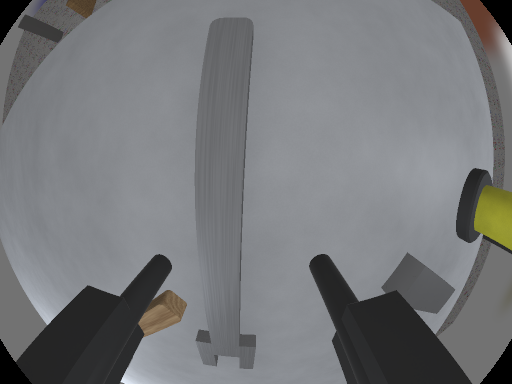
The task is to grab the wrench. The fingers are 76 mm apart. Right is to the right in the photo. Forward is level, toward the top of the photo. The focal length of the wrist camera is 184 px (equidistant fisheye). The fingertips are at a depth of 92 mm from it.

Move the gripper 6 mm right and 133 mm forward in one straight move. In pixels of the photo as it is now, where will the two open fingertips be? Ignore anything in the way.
(179, 25) and (320, 21)

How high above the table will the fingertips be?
22 mm

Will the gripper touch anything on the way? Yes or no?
No
